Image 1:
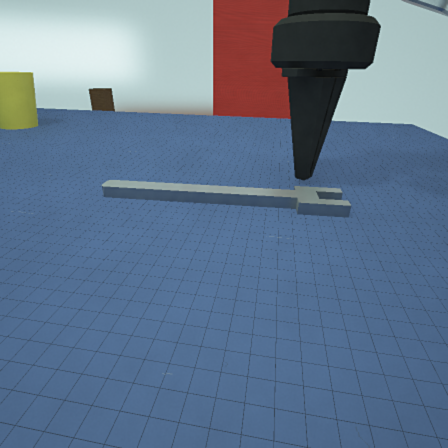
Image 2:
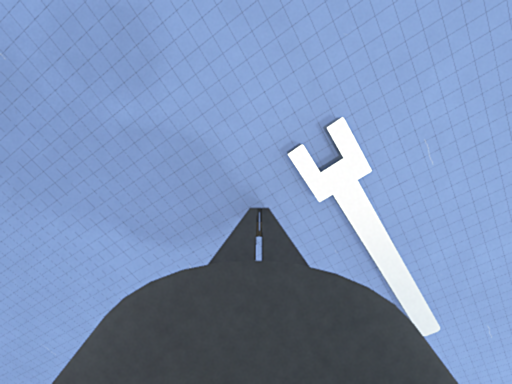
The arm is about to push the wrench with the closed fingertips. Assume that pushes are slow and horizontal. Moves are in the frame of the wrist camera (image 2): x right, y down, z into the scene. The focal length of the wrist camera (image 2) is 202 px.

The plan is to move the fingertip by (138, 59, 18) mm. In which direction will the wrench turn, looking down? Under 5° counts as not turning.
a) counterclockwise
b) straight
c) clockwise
a
